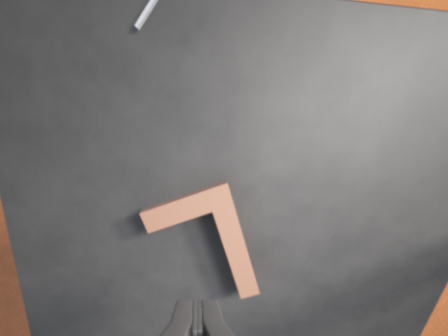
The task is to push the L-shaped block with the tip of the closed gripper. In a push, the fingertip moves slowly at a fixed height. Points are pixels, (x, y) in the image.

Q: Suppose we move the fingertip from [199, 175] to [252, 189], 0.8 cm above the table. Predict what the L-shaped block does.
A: It slides, and turns clockwise by about 20° (seen from above).
